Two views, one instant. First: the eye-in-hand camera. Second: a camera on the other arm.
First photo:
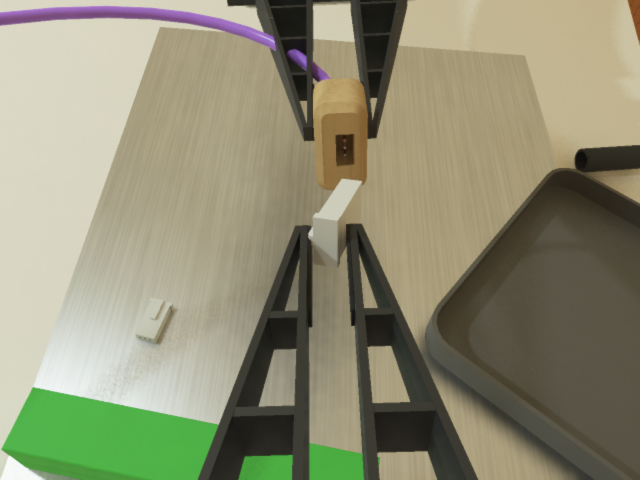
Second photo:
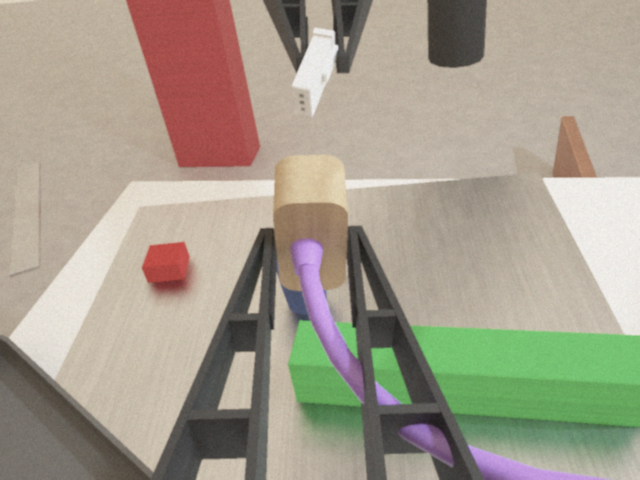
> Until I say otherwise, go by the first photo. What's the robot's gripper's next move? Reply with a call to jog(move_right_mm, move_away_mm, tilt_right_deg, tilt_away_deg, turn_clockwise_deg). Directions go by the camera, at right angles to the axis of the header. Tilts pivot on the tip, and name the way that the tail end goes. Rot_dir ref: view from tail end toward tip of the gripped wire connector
jog(-0.8, 5.0, 17, 12, 0)
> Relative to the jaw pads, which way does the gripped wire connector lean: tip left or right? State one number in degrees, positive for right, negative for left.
18
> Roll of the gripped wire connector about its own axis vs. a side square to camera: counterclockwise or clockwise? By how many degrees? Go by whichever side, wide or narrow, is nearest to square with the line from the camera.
Counterclockwise, 26°
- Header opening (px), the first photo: (345, 150)
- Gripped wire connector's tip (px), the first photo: (351, 198)
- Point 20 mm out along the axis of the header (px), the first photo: (348, 192)
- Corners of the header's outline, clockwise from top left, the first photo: (335, 134), (354, 134), (354, 165), (336, 166)
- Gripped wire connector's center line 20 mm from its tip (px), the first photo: (327, 239)
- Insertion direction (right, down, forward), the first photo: [-0.01, -0.67, 0.75]
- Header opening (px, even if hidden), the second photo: (305, 195)
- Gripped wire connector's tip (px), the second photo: (302, 102)
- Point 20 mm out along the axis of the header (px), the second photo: (305, 140)
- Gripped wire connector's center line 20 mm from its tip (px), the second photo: (323, 50)
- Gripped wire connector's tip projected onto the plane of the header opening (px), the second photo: (302, 180)
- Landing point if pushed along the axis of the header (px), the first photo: (346, 135)
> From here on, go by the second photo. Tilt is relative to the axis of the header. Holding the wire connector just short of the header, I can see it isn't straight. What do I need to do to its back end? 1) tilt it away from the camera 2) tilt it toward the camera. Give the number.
1
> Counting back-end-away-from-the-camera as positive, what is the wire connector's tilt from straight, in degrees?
-11 degrees
